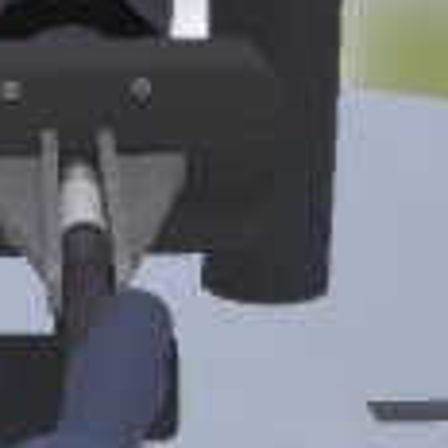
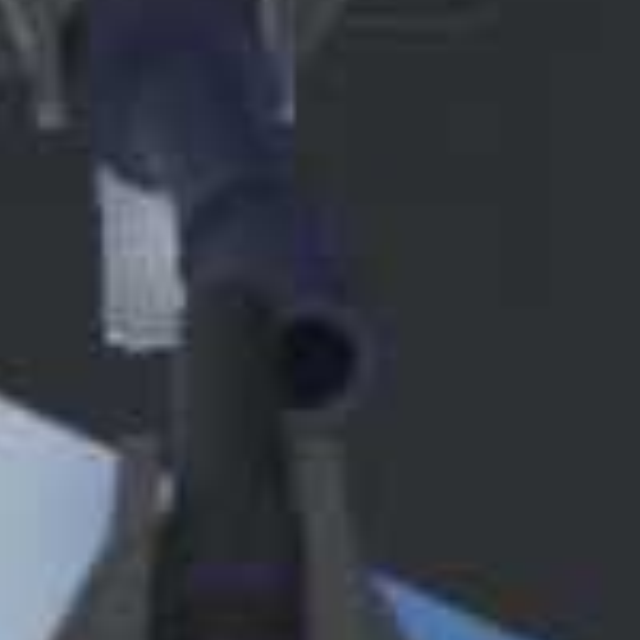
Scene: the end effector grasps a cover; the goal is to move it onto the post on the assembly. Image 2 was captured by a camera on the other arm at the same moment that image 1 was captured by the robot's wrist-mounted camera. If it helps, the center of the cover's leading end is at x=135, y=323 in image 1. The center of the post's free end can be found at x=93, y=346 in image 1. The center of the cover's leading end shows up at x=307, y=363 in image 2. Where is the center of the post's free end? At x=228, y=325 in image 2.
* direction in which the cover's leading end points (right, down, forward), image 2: [0.18, 0.37, -0.91]
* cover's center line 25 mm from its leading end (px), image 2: x=253, y=250
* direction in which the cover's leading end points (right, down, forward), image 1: [0.19, -0.37, 0.91]
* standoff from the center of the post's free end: 3 mm
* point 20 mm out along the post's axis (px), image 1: x=97, y=391
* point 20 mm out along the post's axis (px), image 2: x=227, y=237
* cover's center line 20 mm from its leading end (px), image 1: x=120, y=370
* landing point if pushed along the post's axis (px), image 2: x=308, y=380
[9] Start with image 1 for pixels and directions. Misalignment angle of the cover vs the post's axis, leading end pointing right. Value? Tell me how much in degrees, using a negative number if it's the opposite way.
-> 11
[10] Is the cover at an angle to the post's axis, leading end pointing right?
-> yes
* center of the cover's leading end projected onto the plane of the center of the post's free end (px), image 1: x=134, y=316
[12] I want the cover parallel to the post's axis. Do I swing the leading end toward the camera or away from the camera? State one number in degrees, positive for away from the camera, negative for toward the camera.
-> 0
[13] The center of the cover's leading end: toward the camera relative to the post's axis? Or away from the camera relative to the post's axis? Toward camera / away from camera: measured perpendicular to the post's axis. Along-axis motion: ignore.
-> toward
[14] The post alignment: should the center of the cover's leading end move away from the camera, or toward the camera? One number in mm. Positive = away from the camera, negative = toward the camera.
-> 5
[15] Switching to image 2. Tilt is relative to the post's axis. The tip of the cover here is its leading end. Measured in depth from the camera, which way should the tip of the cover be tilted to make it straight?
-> Toward the camera
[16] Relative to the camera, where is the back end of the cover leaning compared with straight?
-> Toward the camera
